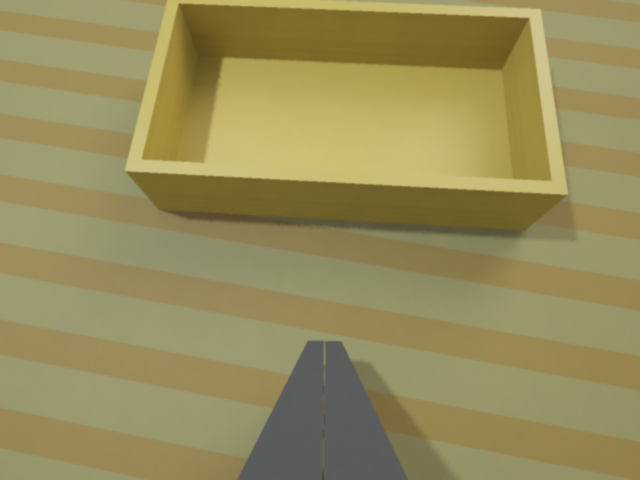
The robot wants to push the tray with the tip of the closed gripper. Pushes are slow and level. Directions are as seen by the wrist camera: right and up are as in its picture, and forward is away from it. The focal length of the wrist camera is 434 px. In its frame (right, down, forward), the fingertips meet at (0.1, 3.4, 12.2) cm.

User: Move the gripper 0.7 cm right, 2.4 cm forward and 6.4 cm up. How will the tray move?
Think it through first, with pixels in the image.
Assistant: The push goes from (324, 359) to (343, 148).
In the image, it goes mostly up.
The center of mass is at (345, 118).
The push's line passes through the center of mass.
Pushing up, through the center of mass, slides it with almost no turn.
Answer: It slides along with almost no turn.
